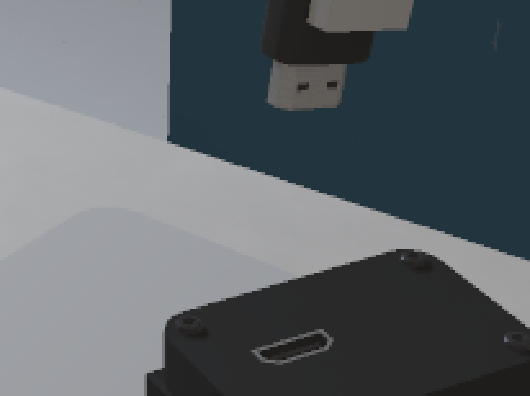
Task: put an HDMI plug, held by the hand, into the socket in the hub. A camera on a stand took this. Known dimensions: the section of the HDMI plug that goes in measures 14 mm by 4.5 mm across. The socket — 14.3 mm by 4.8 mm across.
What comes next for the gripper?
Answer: Tilt the HDMI plug's top 6° to the left and 10° toward the viewer, pivoting on its leading end. Shift the HDMI plug 1 mm to the right. Then slide it straight in.
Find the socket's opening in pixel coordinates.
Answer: (295, 348)
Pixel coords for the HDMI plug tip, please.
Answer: (306, 104)
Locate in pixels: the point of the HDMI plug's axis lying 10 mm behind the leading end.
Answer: (315, 50)
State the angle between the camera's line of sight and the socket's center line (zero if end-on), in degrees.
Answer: 56°
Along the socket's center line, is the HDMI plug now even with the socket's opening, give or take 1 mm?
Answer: No
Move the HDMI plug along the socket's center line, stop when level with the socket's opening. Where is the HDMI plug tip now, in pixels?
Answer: (290, 348)
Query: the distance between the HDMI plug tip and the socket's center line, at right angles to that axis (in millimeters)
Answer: 1 mm
